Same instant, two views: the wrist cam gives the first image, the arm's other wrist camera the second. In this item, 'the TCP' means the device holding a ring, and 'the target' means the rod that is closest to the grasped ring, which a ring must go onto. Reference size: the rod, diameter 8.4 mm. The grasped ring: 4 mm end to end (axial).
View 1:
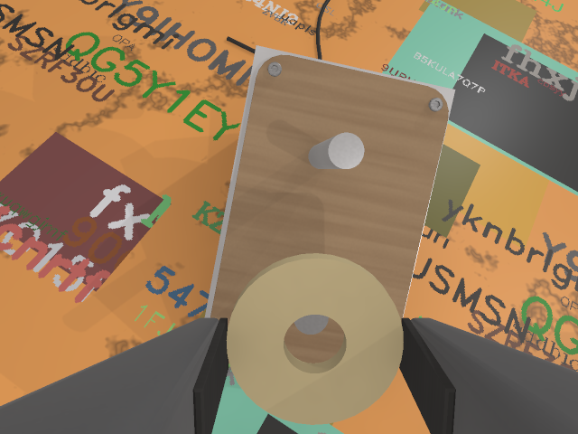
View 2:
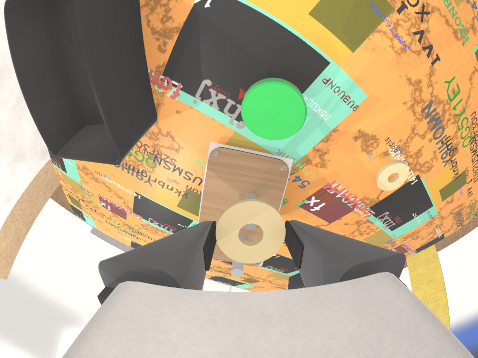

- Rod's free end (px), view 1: x=311, y=317
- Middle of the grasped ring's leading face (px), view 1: x=313, y=335
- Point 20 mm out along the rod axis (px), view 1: x=321, y=350
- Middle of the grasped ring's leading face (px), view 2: x=250, y=231
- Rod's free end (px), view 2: x=249, y=224
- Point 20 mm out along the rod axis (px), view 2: x=249, y=242
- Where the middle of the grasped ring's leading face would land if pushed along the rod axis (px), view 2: x=250, y=223
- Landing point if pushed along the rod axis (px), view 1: x=309, y=320

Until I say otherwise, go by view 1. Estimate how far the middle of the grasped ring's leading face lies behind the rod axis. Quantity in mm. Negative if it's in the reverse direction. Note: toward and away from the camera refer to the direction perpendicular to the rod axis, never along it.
+0.5

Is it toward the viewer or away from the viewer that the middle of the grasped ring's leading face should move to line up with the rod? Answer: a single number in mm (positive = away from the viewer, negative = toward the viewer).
-0.5

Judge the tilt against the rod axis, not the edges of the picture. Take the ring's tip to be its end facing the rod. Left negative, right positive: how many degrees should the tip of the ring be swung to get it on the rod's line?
-4.2°

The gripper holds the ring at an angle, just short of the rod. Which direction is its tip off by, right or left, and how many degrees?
Right, 4.2 degrees

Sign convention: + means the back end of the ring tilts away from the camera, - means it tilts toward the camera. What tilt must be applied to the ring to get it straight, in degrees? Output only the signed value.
-2.9

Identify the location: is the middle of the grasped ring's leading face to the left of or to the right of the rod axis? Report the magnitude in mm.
0.6 mm left
